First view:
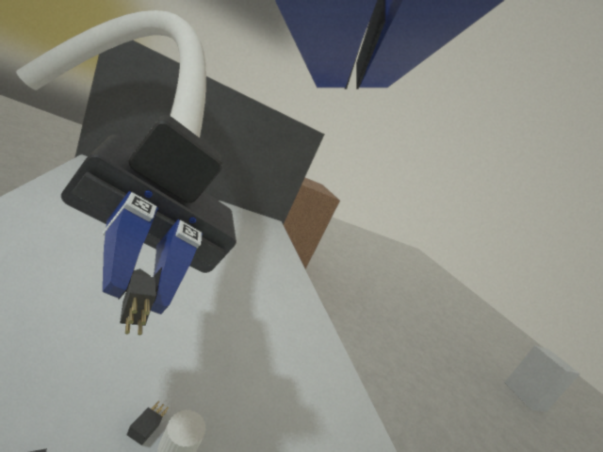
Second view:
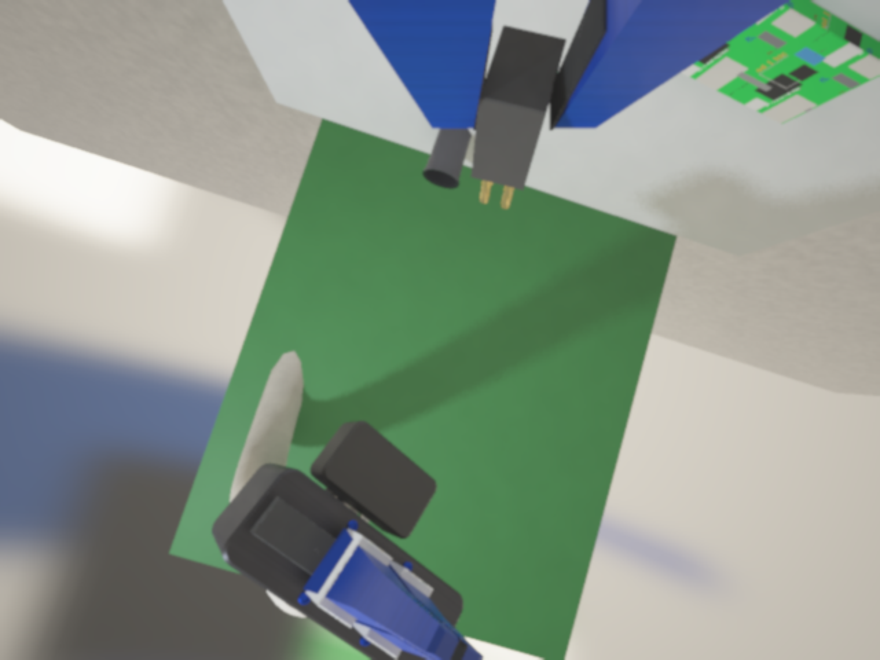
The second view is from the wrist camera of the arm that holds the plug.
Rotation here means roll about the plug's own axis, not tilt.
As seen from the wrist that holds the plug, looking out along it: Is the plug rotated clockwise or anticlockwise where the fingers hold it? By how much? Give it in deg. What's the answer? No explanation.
16° clockwise
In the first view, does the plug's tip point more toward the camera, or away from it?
toward
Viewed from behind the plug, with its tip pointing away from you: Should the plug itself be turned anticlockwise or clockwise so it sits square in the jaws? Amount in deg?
16° anticlockwise
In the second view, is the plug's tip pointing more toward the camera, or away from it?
away
